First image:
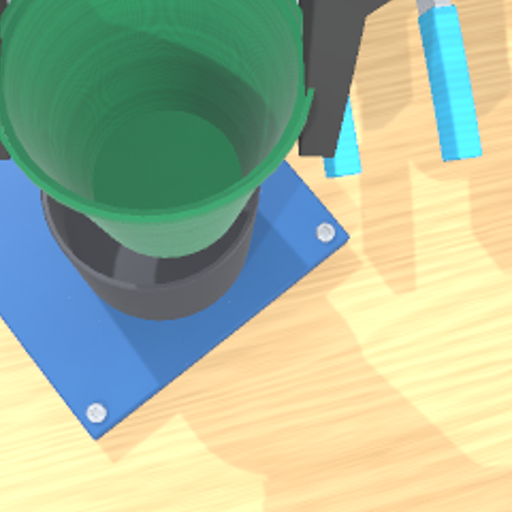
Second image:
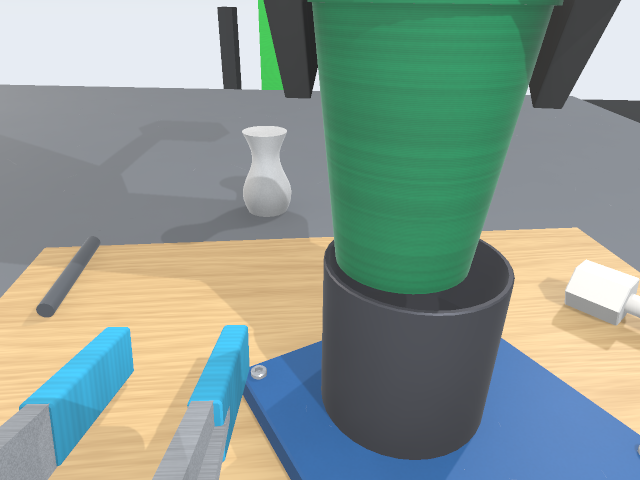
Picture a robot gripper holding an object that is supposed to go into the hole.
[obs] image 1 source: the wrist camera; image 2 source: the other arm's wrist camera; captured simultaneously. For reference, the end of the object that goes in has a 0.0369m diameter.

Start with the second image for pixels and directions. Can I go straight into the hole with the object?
Yes. It's lined up and straight, so slide it straight in.
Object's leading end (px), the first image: (167,180)
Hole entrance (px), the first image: (149,181)
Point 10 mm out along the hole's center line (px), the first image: (146,168)
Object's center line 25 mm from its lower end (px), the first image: (161,145)
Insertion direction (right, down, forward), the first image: [0.03, 0.14, 0.99]
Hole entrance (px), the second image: (416,259)
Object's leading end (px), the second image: (401,257)
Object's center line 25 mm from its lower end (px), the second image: (410,172)
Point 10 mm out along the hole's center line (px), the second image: (420,226)
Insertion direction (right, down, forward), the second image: [-0.01, 0.89, 0.46]
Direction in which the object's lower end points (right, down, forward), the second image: [-0.01, 0.89, 0.45]
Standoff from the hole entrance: 0.2 mm
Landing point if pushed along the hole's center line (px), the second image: (401,258)
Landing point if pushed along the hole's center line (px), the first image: (167,180)
